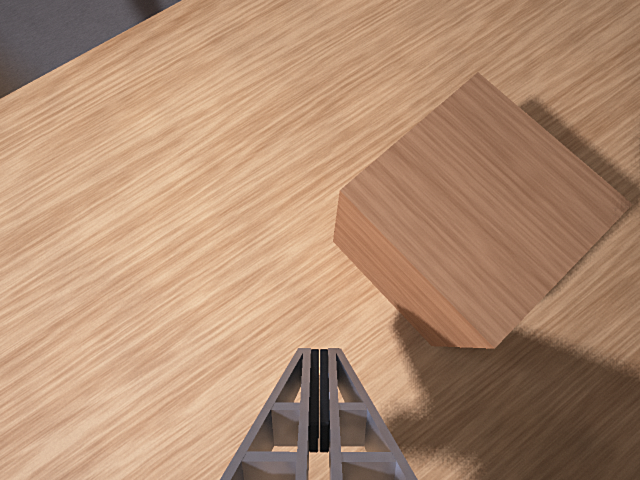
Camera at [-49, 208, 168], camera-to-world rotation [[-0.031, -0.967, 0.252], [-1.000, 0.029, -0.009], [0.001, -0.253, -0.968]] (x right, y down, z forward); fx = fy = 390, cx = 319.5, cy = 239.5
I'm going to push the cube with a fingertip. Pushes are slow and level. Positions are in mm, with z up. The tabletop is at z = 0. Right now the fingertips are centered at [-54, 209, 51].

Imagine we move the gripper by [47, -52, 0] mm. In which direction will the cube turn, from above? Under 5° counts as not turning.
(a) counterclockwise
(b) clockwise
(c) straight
c

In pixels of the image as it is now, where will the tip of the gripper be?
[477, 203]

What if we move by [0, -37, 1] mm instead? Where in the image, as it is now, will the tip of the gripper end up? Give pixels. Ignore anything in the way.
[450, 358]

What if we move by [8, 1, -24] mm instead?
[316, 334]

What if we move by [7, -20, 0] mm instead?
[387, 333]

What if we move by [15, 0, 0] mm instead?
[317, 309]

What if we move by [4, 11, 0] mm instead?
[281, 347]

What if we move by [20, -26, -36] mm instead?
[385, 301]

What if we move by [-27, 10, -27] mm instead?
[291, 443]
